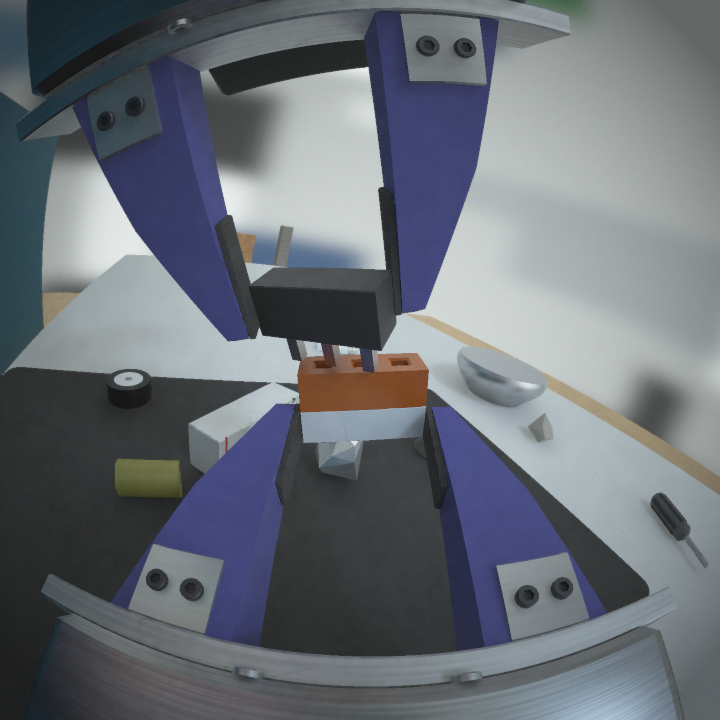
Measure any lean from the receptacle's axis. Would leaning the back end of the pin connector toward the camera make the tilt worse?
Yes

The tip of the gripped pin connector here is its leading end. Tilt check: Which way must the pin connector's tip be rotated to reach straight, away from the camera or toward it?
The tip must be rotated 15.5° toward the camera.

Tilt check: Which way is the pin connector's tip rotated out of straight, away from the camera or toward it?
The tip is rotated 15.5° away from the camera.

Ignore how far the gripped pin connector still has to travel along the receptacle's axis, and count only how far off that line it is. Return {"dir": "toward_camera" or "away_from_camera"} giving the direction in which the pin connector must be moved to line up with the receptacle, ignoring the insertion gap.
{"dir": "away_from_camera"}

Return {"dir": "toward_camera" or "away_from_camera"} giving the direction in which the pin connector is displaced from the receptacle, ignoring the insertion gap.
{"dir": "toward_camera"}

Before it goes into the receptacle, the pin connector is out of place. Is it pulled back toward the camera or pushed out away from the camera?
Pulled back

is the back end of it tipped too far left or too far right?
left

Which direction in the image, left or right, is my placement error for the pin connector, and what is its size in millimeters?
Left, 9 mm

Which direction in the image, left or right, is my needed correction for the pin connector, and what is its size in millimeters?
Right, 9 mm

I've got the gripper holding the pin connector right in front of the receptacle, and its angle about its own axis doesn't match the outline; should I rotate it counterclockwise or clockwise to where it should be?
Rotate it 27.6° counterclockwise.

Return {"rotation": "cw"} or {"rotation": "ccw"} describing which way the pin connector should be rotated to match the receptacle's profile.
{"rotation": "ccw"}

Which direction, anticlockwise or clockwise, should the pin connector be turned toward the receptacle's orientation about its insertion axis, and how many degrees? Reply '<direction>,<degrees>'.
anticlockwise,27.6

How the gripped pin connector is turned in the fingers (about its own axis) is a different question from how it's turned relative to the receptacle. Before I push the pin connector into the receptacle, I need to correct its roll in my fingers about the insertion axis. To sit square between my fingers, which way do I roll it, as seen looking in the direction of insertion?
Counterclockwise
